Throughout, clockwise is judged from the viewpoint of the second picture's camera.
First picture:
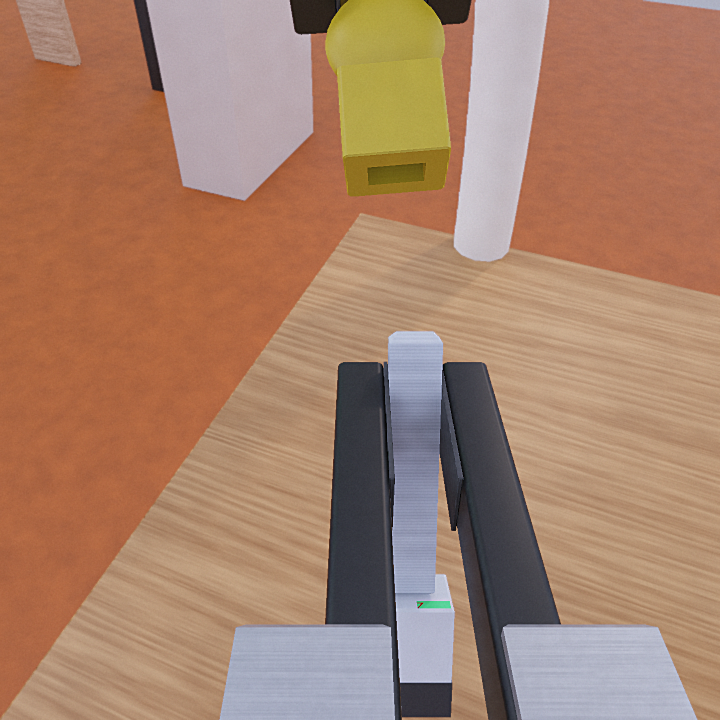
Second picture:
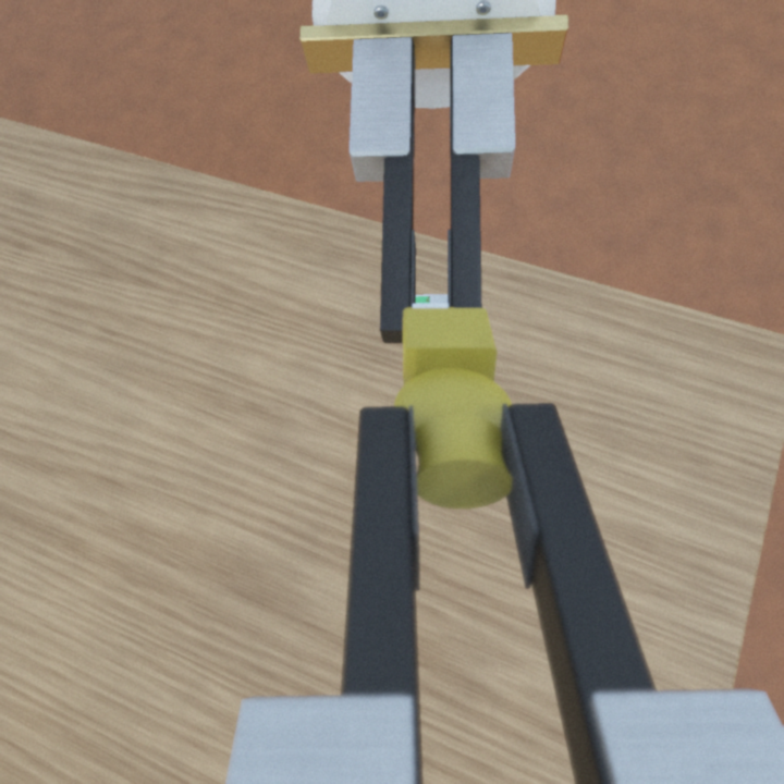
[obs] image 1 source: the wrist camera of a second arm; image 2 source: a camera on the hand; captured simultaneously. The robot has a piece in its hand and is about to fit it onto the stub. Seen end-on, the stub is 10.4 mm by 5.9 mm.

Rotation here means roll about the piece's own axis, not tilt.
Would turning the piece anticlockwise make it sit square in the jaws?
Yes

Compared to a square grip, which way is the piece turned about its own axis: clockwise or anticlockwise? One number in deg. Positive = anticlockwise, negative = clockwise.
-2

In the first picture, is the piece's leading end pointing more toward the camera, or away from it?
Toward
